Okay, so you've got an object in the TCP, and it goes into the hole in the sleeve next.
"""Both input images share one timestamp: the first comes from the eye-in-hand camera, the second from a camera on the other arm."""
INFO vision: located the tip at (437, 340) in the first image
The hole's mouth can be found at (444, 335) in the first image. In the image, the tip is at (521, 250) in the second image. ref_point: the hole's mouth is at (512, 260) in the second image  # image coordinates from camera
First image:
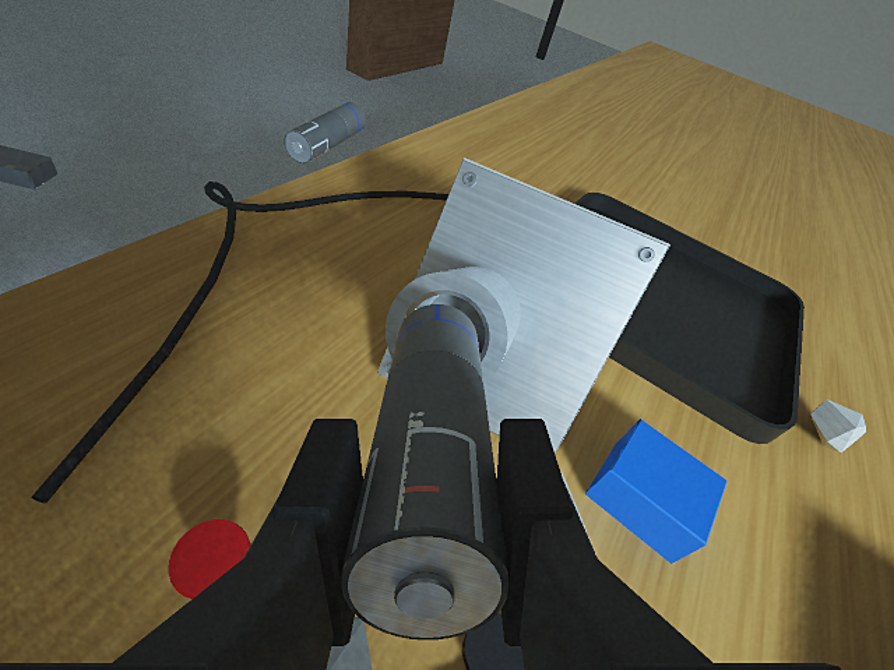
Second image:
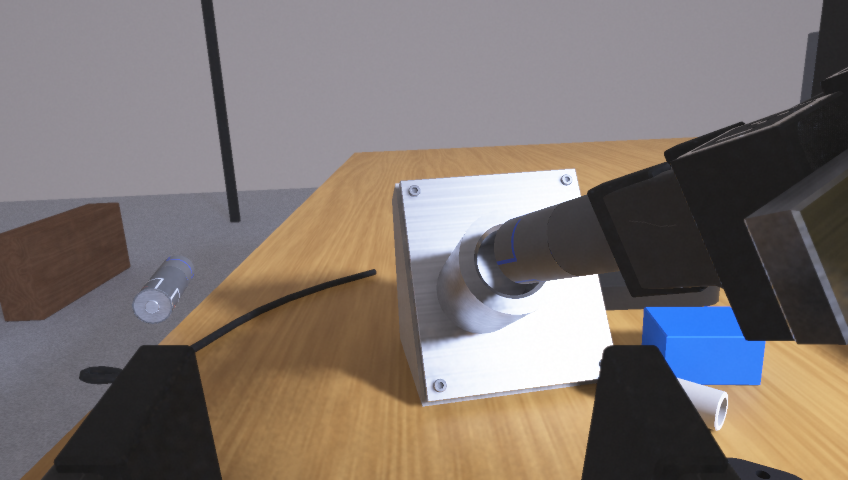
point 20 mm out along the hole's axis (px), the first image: (425, 349)
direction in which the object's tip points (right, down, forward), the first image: [0.00, -0.43, 0.90]
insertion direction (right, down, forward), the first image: [0.23, -0.18, 0.96]
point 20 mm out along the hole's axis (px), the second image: (531, 243)
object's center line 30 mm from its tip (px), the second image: (588, 235)
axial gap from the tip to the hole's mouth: 0.96 cm
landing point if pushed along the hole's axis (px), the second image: (513, 258)
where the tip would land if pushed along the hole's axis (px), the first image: (446, 334)
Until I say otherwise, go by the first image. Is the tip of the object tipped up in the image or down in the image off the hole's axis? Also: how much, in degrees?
up, 15°
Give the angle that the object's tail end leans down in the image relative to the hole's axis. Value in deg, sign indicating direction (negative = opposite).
15
